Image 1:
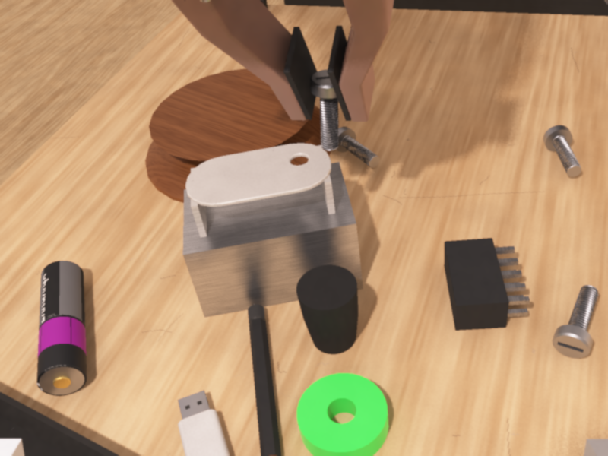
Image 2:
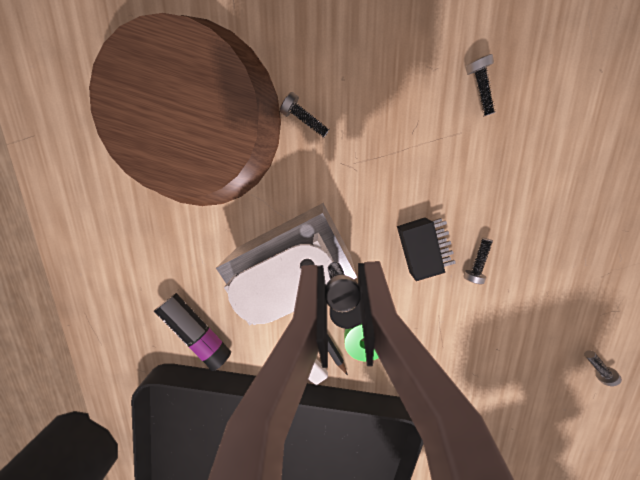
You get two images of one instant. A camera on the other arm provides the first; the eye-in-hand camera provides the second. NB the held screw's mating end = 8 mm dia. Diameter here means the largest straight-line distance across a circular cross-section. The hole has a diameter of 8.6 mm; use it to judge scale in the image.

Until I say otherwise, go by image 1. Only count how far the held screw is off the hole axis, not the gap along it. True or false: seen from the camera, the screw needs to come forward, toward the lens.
False

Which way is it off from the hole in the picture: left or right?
Right

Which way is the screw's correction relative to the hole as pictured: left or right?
Left

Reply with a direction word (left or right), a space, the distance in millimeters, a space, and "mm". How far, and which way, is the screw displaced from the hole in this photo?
right 14.7 mm

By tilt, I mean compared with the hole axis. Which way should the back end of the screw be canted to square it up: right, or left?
It should be canted left.

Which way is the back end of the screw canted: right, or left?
It's canted right.

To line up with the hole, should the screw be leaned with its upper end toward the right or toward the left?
Its upper end should be leaned toward the left.
